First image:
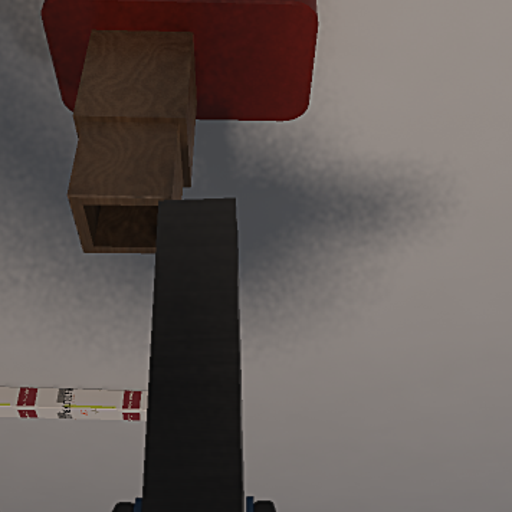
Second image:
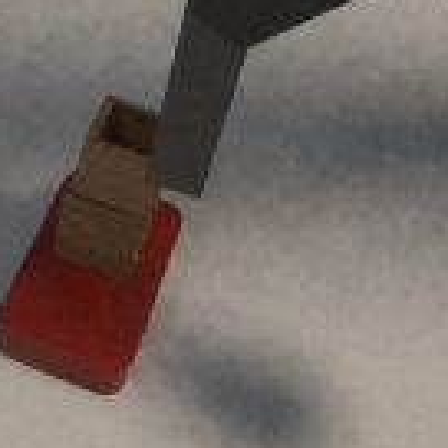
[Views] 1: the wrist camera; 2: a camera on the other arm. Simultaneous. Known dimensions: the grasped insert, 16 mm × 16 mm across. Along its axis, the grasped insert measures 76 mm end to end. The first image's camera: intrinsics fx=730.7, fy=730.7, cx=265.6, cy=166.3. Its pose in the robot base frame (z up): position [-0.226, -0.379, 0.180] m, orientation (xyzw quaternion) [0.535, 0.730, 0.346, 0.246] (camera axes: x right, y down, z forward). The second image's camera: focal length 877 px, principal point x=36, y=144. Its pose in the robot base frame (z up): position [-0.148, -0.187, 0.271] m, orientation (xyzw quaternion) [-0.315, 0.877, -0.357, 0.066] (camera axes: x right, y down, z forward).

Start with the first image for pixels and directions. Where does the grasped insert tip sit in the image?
x=200, y=220
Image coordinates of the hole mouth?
x=125, y=227
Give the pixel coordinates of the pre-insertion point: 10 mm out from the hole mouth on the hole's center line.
x=120, y=262
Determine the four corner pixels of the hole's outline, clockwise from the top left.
x=82, y=204, x=158, y=205, x=164, y=247, x=93, y=246
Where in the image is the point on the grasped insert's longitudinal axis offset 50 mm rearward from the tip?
x=196, y=459
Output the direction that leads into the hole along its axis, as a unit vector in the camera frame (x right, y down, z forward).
[-0.01, -0.77, 0.64]
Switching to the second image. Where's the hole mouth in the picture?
x=132, y=129
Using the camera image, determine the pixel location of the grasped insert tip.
x=178, y=170
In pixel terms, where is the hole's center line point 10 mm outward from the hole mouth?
x=138, y=106
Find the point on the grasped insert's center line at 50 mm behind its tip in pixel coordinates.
x=215, y=37
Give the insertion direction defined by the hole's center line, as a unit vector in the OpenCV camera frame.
[-0.11, 0.67, 0.74]
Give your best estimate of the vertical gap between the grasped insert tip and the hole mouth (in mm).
10.3 mm
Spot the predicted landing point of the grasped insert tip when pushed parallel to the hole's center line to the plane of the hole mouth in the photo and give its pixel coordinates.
x=170, y=192
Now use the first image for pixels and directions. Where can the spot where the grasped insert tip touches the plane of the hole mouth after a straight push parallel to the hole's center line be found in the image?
x=202, y=182
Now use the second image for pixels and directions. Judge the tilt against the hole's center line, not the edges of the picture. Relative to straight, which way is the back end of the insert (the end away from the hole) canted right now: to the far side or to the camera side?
Camera side
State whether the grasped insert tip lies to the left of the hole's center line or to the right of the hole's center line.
right
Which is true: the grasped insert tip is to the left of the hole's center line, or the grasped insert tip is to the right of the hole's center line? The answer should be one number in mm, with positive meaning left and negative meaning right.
-16.5
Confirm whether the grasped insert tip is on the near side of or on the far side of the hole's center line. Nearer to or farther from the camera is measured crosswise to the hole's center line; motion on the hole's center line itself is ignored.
near side
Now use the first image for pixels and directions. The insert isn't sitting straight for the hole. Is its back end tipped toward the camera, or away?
Away
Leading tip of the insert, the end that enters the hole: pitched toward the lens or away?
Toward the lens
